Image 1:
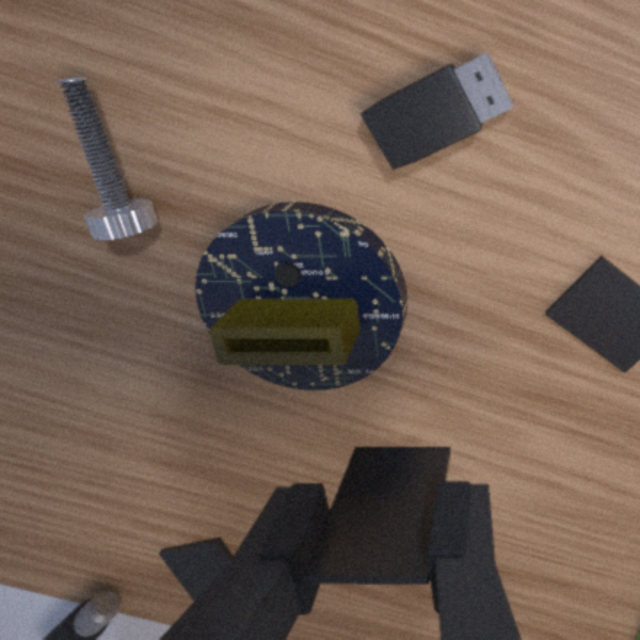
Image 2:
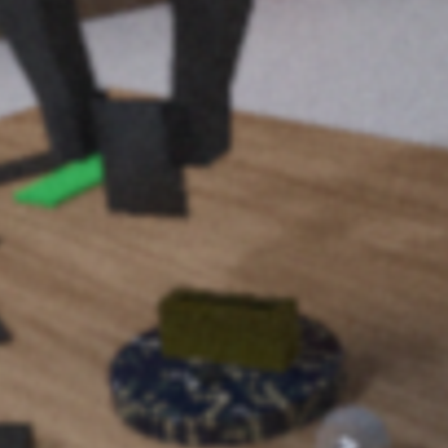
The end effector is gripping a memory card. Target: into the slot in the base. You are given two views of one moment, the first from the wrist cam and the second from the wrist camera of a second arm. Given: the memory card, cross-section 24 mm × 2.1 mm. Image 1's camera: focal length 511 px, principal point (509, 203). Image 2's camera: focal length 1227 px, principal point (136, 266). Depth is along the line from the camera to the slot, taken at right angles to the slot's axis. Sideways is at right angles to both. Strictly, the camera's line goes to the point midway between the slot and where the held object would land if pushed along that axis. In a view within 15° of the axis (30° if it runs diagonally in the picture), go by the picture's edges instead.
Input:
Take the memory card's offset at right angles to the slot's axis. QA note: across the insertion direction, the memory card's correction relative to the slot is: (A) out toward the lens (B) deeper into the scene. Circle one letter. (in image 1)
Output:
A
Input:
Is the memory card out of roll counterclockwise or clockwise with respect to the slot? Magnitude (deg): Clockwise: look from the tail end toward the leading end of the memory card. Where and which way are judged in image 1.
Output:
1° counterclockwise
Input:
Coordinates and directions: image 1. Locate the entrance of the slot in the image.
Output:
(277, 346)
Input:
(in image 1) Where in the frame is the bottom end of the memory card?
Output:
(403, 449)
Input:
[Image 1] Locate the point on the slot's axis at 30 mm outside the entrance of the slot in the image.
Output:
(211, 438)
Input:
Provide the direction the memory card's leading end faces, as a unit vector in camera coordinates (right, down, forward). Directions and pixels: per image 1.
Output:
[0.03, -0.33, 0.94]
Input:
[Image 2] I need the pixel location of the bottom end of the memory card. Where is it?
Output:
(148, 216)
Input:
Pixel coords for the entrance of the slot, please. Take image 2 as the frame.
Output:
(225, 301)
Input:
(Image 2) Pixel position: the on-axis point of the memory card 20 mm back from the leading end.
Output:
(138, 143)
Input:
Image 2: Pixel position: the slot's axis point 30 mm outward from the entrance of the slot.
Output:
(211, 182)
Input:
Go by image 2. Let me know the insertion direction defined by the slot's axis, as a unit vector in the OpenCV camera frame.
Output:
[0.13, 0.92, 0.38]
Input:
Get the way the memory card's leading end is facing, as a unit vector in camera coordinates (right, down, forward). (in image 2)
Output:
[0.13, 0.91, 0.40]
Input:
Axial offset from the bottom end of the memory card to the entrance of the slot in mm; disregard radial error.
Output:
10.5 mm
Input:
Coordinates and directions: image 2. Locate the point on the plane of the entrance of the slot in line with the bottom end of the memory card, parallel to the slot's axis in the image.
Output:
(153, 253)
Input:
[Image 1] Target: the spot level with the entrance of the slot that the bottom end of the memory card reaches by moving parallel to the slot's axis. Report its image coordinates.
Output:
(411, 417)
